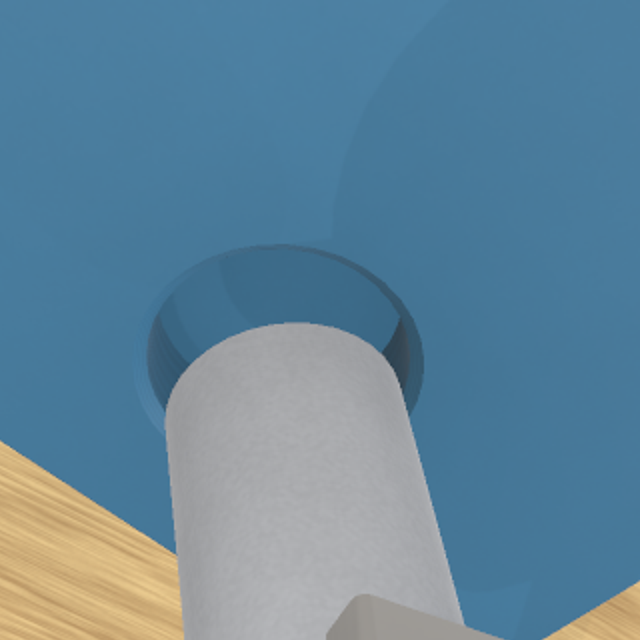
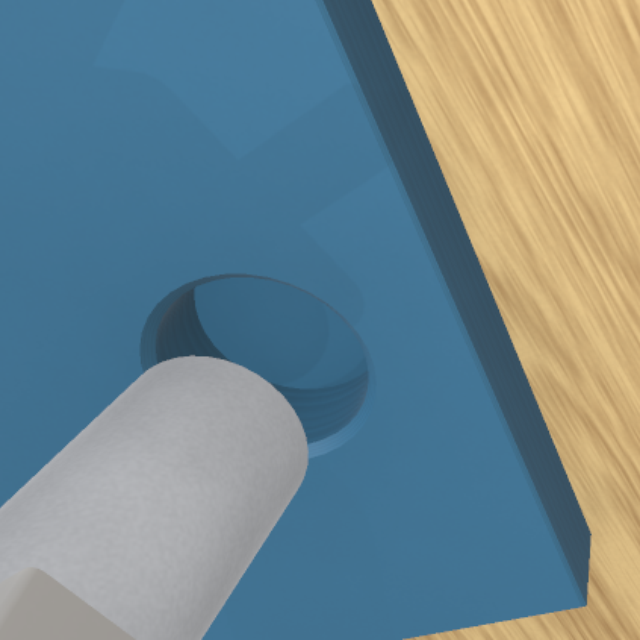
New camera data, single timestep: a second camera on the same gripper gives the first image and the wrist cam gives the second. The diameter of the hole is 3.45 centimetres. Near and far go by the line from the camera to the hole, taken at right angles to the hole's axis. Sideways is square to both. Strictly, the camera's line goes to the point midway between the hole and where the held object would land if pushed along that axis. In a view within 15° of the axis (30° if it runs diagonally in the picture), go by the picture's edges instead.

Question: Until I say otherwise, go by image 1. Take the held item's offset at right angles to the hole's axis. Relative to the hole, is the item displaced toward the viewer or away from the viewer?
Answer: Toward the viewer
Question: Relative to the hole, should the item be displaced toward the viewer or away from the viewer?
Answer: Away from the viewer
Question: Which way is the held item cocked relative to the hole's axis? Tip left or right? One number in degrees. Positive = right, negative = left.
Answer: -8
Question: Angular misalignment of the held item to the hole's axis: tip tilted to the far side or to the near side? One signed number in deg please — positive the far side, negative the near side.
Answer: -4
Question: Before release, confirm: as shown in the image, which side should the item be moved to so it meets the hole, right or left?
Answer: Left
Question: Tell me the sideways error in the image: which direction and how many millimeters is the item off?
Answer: Right, 0.9 mm
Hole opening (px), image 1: [278, 373]
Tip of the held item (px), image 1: [284, 418]
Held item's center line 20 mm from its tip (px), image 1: [305, 539]
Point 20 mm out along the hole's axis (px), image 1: [275, 473]
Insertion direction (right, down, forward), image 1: [0.01, -0.71, 0.70]
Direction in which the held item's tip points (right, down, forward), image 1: [-0.12, -0.76, 0.64]
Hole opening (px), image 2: [259, 373]
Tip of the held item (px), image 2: [215, 439]
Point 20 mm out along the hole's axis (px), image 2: [211, 459]
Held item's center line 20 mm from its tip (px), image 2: [142, 528]
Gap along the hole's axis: 13.4 mm
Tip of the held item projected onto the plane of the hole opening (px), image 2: [246, 383]
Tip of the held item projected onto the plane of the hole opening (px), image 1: [285, 353]
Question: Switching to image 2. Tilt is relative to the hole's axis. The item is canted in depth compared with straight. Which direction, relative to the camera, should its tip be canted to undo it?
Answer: Toward the camera
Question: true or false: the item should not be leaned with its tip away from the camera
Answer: true
